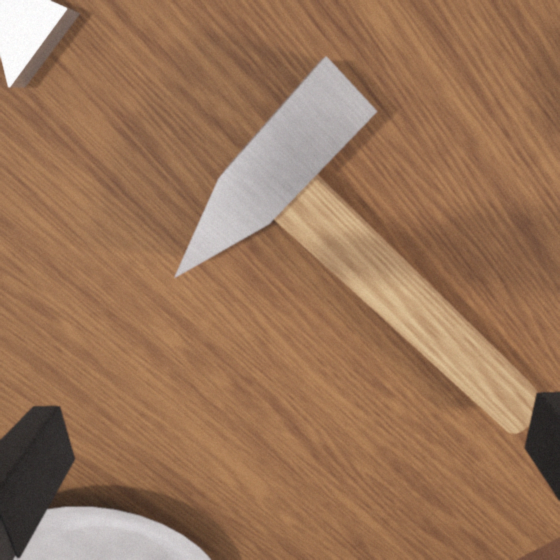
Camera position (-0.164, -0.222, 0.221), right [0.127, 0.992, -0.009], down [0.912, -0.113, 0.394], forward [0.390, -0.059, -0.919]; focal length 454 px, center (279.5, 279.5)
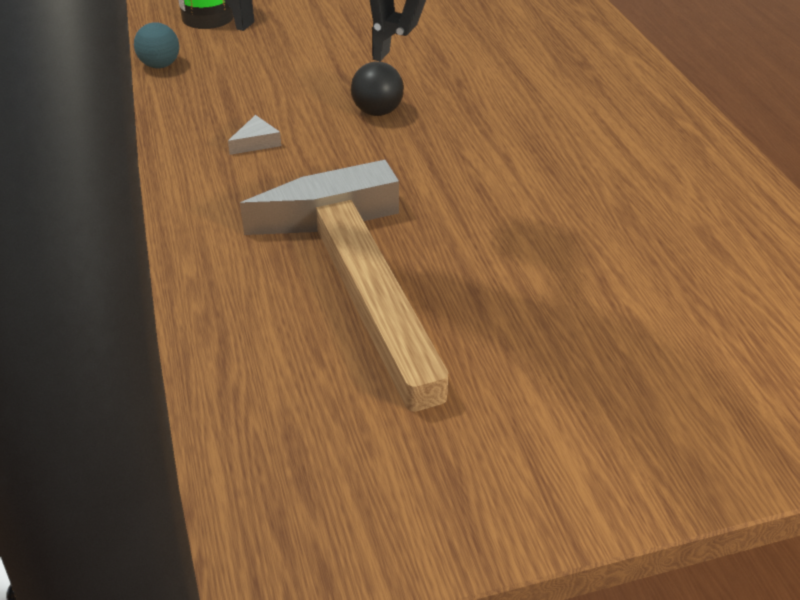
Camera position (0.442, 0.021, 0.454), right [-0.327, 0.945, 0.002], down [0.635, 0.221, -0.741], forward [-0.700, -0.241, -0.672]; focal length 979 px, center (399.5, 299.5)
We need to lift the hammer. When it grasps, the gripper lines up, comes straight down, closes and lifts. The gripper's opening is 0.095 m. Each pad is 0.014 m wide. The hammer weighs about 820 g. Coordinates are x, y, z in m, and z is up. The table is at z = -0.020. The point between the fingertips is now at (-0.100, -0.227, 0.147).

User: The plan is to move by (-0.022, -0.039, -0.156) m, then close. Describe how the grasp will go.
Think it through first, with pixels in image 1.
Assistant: Open fingertips: (115, 190) and (301, 182)
Their height above the table: 0.010 m
Way in: a finger hits the hammer at (303, 176).
Answer: A finger hits the hammer on the way in.
